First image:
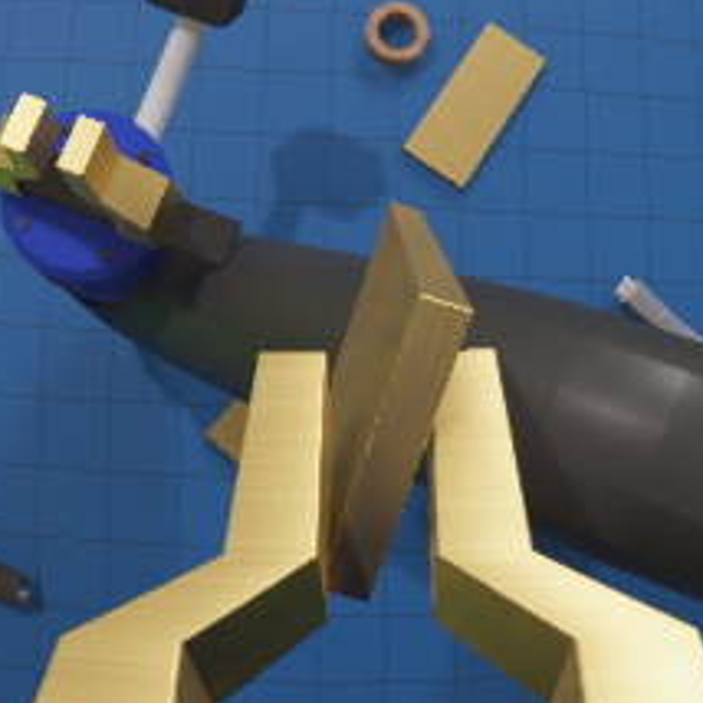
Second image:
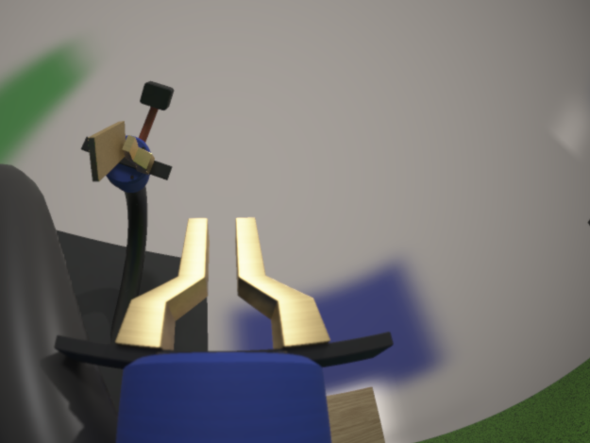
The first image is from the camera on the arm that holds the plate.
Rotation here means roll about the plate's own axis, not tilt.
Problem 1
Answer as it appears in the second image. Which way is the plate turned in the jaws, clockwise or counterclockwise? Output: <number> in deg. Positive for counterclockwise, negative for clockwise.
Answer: 19.1
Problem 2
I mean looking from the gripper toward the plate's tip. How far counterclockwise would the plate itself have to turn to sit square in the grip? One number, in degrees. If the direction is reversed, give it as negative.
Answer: 19.1
